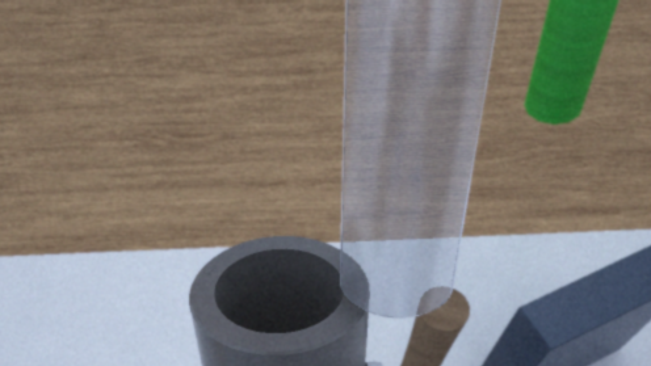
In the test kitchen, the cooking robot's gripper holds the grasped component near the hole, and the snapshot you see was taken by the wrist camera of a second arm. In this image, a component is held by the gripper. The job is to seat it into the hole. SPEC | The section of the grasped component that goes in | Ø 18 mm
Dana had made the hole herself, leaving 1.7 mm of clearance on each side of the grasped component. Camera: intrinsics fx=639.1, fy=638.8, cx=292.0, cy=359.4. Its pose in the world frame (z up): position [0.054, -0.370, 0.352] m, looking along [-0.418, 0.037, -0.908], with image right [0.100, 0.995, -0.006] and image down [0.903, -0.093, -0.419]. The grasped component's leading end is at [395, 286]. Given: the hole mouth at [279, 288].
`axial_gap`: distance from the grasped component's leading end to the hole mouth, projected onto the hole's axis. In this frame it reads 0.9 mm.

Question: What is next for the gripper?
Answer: Tilt the component's rear end 4 degrees to the near side, pivoting on its tip. Shift the component 1.89 cm left. Then push it straight in.

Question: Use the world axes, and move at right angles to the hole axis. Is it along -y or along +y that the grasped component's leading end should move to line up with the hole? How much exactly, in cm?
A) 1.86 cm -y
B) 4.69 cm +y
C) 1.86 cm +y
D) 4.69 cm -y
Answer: A

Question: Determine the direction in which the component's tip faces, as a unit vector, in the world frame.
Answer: [0.38, -0.01, -0.92]

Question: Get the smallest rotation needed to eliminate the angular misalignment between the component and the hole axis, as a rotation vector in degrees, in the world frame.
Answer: [1, 4, 0]

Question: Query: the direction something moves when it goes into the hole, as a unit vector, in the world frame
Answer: [0.32, 0.00, -0.95]

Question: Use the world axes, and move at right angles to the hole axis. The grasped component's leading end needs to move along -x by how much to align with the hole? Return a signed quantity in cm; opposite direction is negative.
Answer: +0.30

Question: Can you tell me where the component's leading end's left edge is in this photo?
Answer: [345, 286]

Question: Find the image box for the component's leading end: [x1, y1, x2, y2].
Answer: [345, 258, 446, 317]

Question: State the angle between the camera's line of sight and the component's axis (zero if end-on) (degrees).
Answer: 54 degrees

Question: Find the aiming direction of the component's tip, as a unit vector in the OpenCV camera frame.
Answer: [0.03, 0.74, 0.68]

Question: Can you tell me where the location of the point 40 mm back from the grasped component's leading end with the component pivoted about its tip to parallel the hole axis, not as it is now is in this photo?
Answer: [422, 21]

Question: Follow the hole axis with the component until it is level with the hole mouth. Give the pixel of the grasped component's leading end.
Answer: [394, 290]

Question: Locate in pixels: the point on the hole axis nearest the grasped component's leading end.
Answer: [278, 284]
